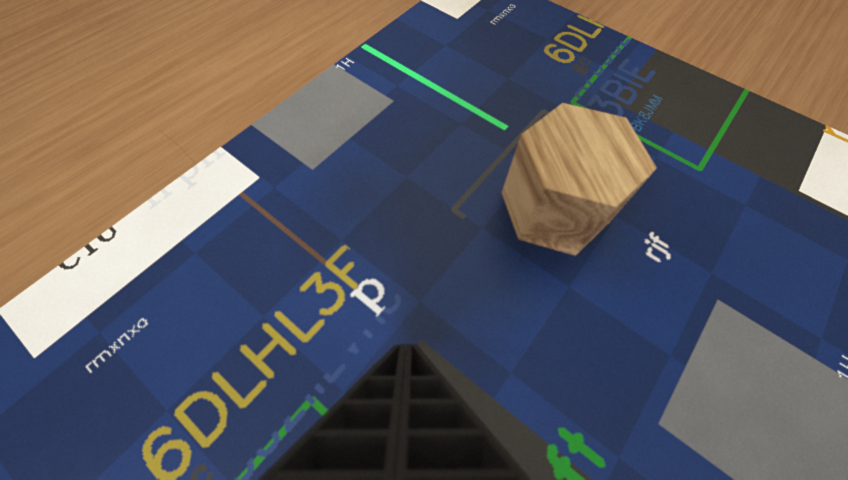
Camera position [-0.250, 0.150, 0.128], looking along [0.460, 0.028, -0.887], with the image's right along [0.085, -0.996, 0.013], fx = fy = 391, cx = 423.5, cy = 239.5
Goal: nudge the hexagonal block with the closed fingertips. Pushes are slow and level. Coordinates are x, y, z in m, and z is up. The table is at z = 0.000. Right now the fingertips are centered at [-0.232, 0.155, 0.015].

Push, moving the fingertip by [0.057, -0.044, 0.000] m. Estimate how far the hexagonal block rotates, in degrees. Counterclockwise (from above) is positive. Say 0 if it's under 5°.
0
